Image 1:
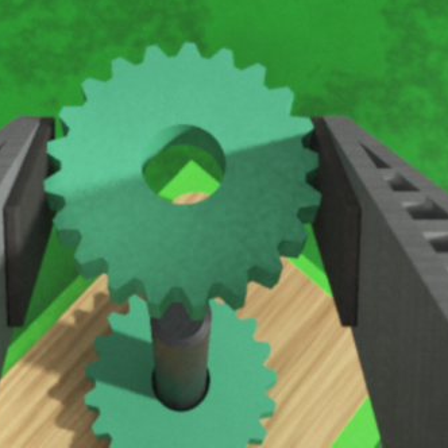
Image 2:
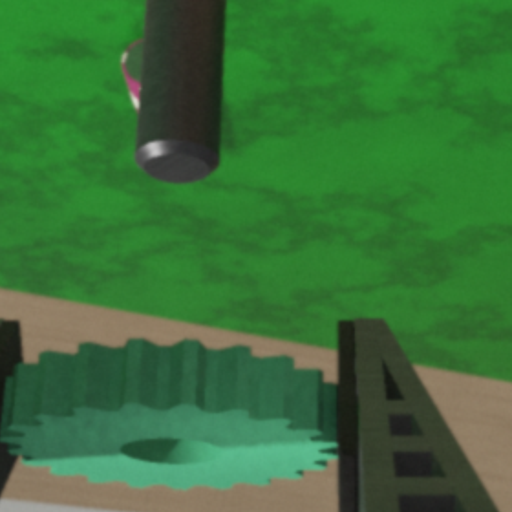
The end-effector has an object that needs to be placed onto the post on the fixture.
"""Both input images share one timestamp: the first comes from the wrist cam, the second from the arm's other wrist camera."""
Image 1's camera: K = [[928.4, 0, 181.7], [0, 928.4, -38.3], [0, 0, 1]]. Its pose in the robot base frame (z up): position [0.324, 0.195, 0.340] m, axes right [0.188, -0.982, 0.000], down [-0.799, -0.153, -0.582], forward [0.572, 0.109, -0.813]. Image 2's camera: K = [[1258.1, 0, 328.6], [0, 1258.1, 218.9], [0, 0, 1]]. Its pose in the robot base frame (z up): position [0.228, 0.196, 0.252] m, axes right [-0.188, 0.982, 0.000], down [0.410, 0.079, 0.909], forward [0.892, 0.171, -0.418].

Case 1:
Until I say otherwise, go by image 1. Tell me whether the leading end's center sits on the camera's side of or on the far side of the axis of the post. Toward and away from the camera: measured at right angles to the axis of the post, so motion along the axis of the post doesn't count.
far side

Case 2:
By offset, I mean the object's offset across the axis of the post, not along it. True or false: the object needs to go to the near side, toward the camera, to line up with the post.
True

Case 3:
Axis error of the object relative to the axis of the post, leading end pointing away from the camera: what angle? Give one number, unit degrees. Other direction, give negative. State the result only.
0

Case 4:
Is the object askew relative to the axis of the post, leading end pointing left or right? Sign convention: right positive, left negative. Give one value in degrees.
0

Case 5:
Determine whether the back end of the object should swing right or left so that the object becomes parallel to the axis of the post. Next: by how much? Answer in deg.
0°
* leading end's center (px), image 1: [183, 182]
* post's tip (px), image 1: [180, 313]
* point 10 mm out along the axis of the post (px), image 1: [180, 296]
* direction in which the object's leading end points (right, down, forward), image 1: [0.00, 0.58, 0.82]
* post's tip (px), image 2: [176, 169]
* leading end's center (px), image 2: [174, 392]
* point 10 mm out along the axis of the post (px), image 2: [172, 244]
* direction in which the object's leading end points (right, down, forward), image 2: [0.00, -0.91, 0.42]
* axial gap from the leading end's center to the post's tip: 0.0241 m
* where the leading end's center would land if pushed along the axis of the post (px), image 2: [184, 213]
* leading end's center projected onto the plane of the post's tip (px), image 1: [183, 237]
